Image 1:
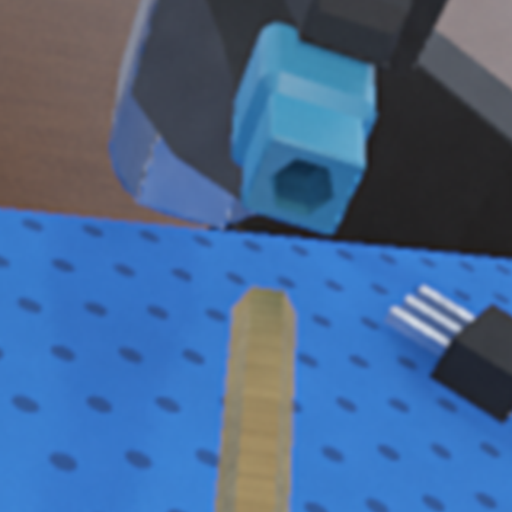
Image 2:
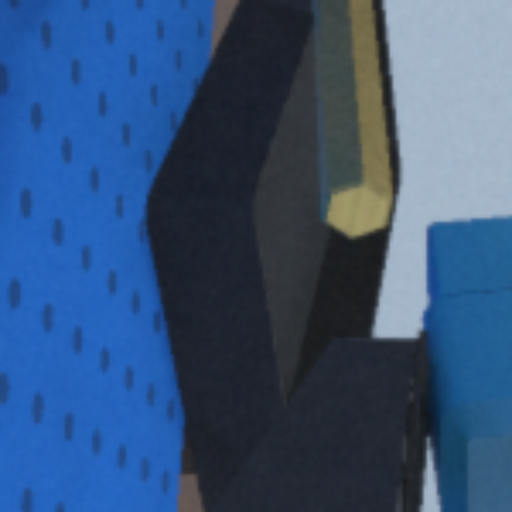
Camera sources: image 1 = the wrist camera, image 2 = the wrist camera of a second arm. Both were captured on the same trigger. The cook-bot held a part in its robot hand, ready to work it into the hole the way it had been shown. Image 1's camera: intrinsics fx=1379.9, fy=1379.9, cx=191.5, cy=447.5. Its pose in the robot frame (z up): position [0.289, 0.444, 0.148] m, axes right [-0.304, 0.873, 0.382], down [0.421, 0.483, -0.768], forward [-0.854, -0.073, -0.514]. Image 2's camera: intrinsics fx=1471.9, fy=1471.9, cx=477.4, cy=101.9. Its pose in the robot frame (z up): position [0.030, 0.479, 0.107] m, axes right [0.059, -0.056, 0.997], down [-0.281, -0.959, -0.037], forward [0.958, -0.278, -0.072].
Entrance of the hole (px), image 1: [301, 187]
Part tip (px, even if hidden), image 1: [264, 308]
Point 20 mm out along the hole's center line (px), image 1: [300, 301]
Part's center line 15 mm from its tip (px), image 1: [259, 397]
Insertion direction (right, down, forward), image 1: [0.06, -0.69, 0.73]
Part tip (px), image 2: [357, 211]
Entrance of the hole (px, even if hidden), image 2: [483, 264]
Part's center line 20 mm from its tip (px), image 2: [348, 90]
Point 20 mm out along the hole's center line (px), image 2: [453, 128]
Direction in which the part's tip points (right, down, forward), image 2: [0.11, 0.55, -0.83]
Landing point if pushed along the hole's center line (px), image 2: [365, 277]
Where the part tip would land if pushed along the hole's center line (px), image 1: [266, 259]
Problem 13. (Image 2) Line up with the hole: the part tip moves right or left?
Right
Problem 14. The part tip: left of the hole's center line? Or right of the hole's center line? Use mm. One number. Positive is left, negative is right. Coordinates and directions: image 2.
10.2
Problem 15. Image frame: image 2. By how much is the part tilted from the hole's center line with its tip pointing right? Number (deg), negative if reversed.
-1
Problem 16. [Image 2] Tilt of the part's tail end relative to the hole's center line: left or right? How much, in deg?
1° right
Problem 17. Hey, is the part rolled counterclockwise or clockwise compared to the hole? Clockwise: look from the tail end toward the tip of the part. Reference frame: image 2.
Counterclockwise
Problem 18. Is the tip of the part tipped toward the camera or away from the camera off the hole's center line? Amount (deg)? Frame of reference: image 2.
1° toward
